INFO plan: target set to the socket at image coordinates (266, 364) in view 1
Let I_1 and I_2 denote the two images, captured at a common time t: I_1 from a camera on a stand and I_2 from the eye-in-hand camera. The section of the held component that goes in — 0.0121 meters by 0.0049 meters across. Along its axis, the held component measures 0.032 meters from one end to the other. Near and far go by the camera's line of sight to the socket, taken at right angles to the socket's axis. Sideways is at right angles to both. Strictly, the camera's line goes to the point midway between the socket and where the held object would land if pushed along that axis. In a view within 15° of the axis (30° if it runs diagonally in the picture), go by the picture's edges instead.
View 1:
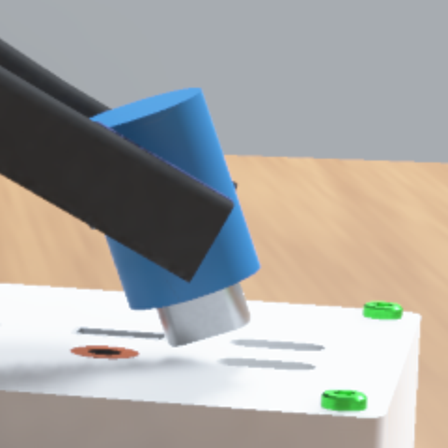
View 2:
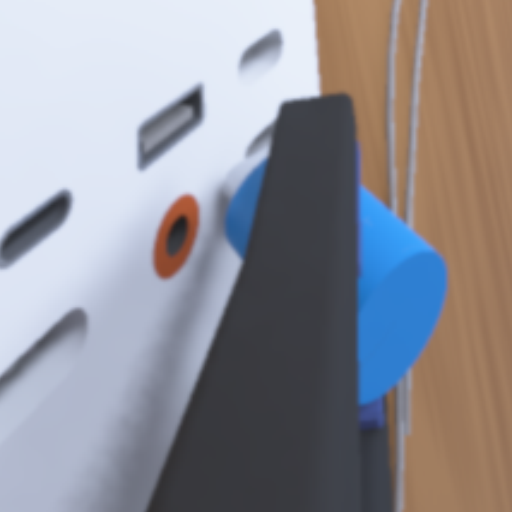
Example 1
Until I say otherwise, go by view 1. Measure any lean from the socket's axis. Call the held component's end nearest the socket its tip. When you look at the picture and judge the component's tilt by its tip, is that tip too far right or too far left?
The tip is too far right.

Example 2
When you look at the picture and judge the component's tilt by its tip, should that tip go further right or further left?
The tip should go further left.

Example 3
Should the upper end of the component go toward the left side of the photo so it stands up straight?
No

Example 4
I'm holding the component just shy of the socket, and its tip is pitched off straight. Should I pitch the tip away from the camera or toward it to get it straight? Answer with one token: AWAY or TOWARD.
TOWARD

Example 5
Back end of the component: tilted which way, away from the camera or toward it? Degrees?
Toward the camera, 5.0°

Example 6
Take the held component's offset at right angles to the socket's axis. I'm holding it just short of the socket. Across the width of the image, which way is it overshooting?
To the left.

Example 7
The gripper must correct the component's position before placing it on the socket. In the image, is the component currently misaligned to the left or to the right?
To the left

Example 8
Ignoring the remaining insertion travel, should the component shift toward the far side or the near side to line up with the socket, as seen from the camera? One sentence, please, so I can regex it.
It should shift toward the near side.
